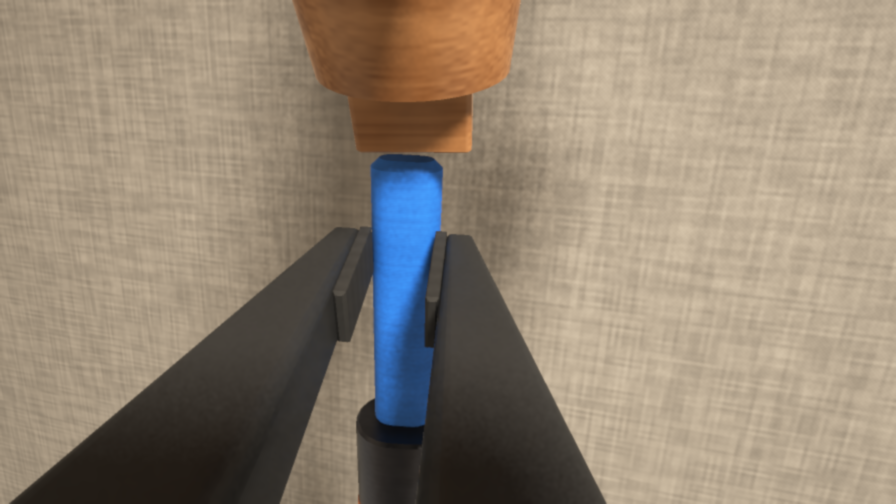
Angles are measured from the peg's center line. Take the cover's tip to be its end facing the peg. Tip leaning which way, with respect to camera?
Away from the camera.
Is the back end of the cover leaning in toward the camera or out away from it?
toward
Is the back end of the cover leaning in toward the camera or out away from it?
toward
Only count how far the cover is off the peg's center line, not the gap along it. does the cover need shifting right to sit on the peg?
no
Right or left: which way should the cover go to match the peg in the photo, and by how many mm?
Left, 1.5 mm
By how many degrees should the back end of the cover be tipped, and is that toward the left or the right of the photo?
5°, toward the right.
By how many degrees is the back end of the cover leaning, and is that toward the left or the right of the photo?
5°, toward the left.
